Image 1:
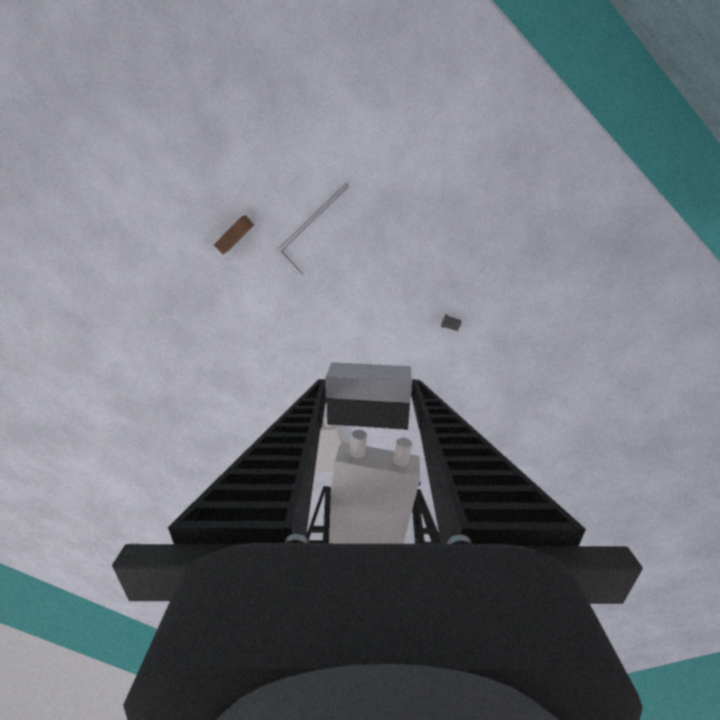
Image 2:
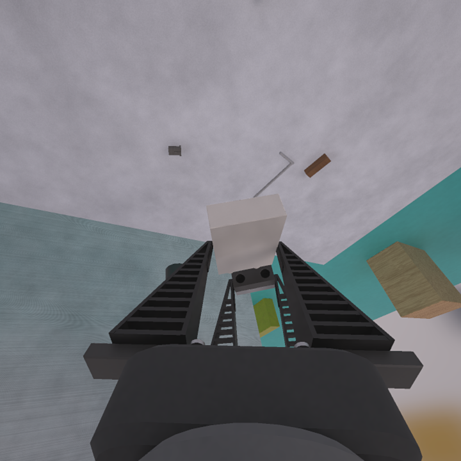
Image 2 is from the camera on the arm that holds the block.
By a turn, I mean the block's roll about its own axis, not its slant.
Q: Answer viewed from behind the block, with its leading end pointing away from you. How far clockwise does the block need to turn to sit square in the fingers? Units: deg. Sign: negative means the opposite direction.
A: 12.4
